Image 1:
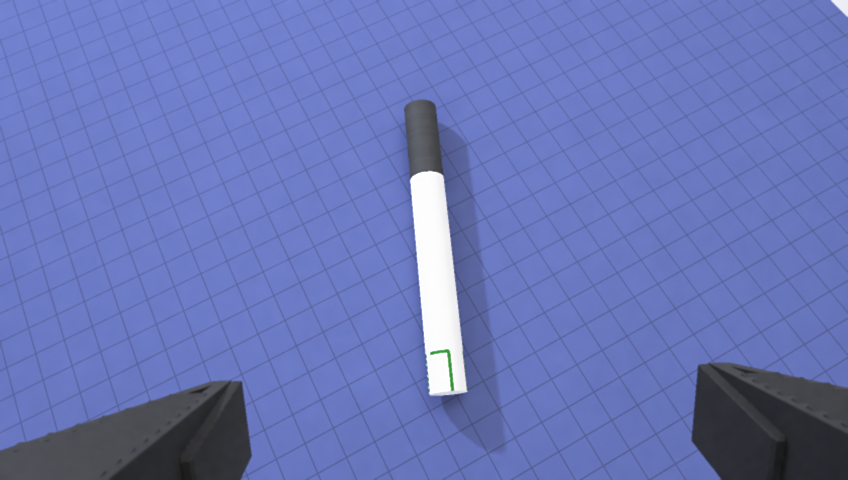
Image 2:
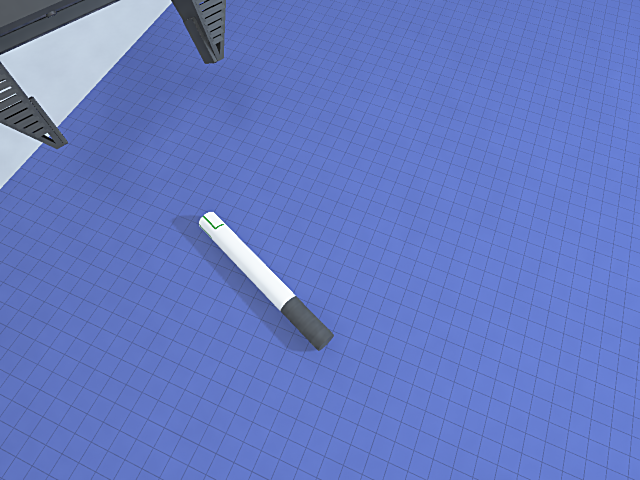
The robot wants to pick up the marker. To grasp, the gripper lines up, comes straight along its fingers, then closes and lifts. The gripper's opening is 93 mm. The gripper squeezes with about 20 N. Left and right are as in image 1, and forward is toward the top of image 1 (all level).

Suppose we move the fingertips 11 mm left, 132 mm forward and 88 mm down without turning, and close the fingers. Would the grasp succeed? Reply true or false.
false
